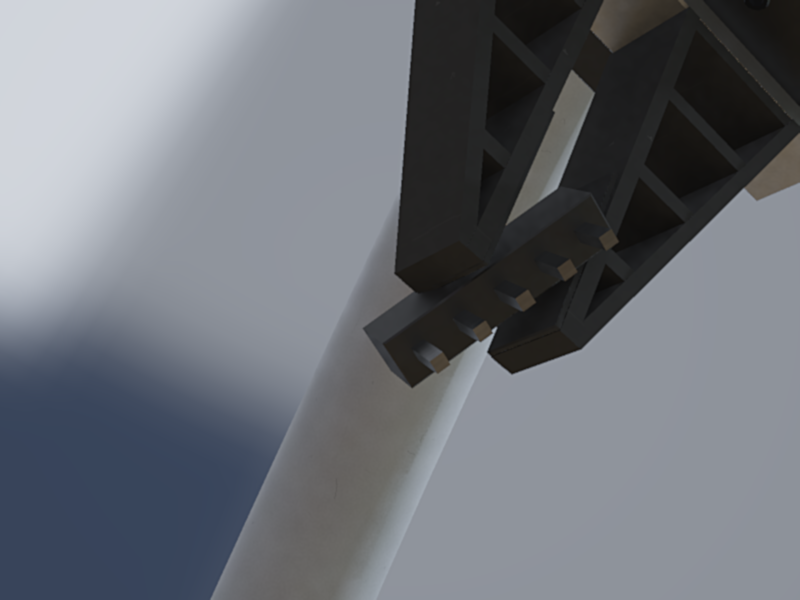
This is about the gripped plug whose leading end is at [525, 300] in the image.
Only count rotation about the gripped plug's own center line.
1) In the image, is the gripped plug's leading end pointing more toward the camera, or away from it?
toward
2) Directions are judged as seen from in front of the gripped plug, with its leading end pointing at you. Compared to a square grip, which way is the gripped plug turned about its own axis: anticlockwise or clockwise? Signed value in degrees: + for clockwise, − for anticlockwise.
15.8
